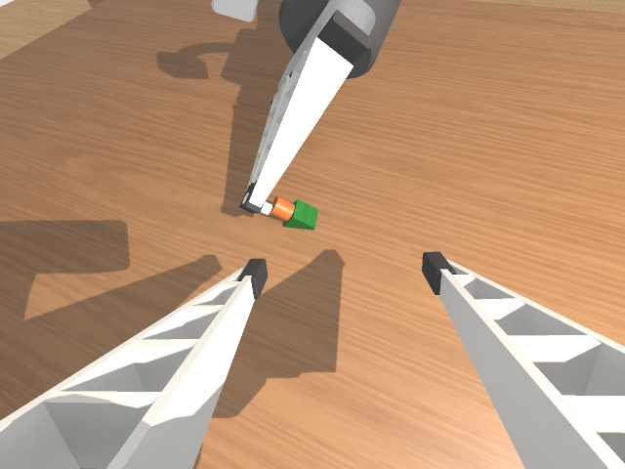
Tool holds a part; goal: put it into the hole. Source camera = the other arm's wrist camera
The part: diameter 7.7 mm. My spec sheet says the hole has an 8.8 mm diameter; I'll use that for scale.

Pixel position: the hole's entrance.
(273, 204)
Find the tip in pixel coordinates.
(269, 210)
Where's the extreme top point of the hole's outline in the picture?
(276, 198)
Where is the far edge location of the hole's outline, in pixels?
(272, 204)
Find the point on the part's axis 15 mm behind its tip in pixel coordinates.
(248, 199)
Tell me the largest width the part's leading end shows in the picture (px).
12 px
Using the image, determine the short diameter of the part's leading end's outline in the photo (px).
3 px
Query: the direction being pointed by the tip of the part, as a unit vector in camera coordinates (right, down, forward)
[0.83, 0.41, 0.37]
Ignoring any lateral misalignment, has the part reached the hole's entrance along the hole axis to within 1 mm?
No
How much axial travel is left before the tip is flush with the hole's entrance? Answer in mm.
3.1 mm
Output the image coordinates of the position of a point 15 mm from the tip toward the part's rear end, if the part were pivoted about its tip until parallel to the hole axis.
(248, 199)
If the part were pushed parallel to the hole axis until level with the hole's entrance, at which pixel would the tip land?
(273, 212)
